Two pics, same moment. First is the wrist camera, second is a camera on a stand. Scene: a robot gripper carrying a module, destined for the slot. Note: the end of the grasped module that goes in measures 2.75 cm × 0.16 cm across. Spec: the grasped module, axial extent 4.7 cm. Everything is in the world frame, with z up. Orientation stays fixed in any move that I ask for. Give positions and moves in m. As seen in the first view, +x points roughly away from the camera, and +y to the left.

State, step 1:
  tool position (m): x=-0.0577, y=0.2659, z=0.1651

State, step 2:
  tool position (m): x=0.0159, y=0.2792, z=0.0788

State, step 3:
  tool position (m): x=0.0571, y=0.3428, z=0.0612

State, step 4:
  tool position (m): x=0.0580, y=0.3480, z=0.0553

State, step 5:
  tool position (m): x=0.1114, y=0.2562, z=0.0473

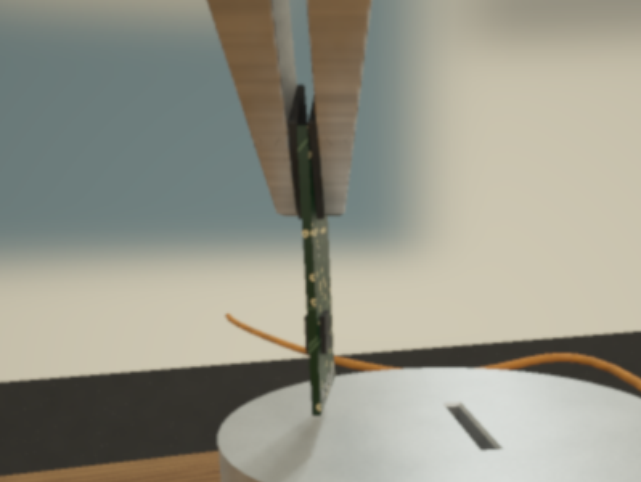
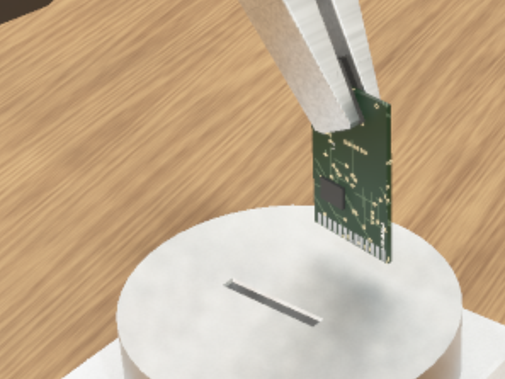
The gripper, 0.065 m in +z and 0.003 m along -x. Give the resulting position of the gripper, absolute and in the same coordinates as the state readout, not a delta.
x=0.1084, y=0.2562, z=0.1123

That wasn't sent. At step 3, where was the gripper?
x=0.0571, y=0.3428, z=0.0612
